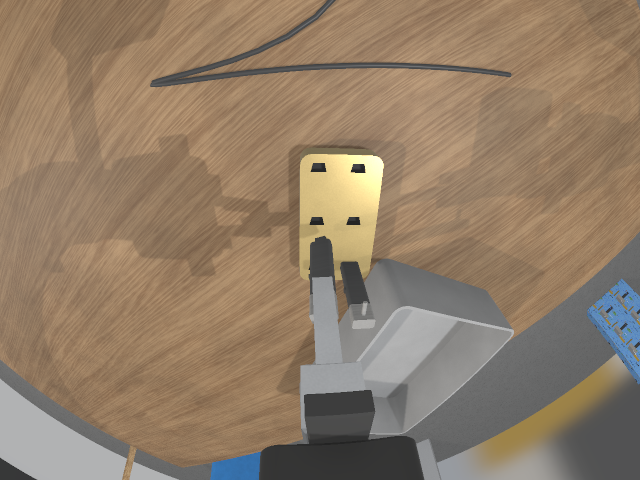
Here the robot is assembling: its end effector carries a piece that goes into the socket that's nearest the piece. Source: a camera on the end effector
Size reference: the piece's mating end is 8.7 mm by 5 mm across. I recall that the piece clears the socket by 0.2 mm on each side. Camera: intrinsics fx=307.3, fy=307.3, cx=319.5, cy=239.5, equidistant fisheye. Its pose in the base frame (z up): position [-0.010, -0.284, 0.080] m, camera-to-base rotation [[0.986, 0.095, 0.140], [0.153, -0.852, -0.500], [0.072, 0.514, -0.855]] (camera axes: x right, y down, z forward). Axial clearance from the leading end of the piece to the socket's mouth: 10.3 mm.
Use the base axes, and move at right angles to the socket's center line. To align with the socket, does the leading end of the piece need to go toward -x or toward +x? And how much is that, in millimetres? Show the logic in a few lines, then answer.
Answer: Move to the right ≈ -0.9 mm, along [0.96, 0.27, 0.00]
Move away from the viewer ≈ -7.7 mm, along [0.27, -0.96, 0.00]
x: -0.9 × 0.96 + -7.7 × 0.27 = -2.9 mm
So: -x, 2.9 mm
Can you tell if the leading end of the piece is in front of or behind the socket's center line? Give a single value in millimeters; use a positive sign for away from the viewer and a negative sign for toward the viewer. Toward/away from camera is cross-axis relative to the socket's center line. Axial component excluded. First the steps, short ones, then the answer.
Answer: Leading end at (321, 240), socket at (316, 221)
Gap along the axis ≈ 10.3 mm
Pushed straight in, it lands at (319, 231)
Its miss has a component of 10.8 px away from the viewer
Scale that way ≈ 1.41 px/mm
Offset = 10.8 / 1.41 = 7.7 mm
So: 7.7
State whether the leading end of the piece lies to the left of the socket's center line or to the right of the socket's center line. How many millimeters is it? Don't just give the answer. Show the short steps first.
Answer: Leading end at (321, 240), socket at (316, 221)
Gap along the axis ≈ 10.3 mm
Pushed straight in, it lands at (319, 231)
Its miss has a component of 1.4 px to the right
Scale that way ≈ 1.61 px/mm
Offset = 1.4 / 1.61 = 0.9 mm
So: right, 0.9 mm
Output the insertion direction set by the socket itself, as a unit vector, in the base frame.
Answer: [0.00, 0.00, -1.00]
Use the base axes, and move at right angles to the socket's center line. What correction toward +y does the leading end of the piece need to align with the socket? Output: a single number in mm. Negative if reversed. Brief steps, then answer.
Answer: Move to the right ≈ -0.9 mm, along [0.96, 0.27, 0.00]
Move away from the viewer ≈ -7.7 mm, along [0.27, -0.96, 0.00]
y: -0.9 × 0.27 + -7.7 × -0.96 = 7.1 mm
So: 7.1
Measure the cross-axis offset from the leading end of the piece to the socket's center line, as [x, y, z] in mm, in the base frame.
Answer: [-2.9, 7.1, 0.0]
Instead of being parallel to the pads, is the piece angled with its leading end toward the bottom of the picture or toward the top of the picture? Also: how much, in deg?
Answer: up, 5 deg
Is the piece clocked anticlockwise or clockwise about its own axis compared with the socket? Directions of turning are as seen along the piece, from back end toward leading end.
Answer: anticlockwise
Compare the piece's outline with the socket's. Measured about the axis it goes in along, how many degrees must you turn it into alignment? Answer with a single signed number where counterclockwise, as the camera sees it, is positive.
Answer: -19 degrees
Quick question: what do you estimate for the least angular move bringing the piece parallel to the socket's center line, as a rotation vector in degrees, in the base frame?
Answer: [-5, 2, 0]
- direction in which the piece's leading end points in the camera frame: [-0.02, -0.58, 0.81]
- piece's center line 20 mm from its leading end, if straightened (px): (323, 258)
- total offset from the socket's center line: 7.7 mm
